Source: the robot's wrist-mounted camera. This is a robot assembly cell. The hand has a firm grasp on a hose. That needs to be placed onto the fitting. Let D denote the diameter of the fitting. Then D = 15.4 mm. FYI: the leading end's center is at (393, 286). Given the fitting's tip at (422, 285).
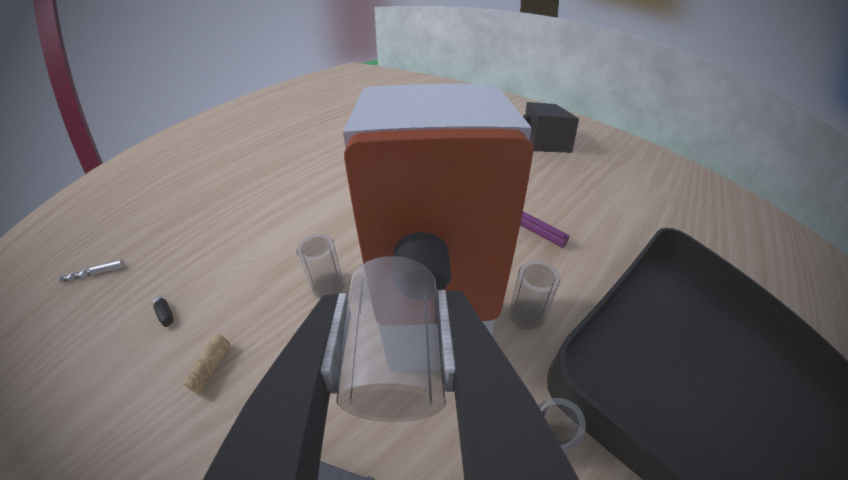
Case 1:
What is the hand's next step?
Move the hose 7.3 mm right and 2.0 mm away from the camera. Then slide it straight on.

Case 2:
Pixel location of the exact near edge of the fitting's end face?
(423, 269)

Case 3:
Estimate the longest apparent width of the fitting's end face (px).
47

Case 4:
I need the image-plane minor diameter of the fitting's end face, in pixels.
31

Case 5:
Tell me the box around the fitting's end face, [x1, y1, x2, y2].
[398, 269, 445, 300]

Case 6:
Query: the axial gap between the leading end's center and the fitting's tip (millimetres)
2.0

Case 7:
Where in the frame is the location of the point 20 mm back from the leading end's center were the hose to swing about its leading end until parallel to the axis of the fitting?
(391, 357)

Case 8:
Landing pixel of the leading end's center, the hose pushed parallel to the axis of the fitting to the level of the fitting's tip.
(393, 280)

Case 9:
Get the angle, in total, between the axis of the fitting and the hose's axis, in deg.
0
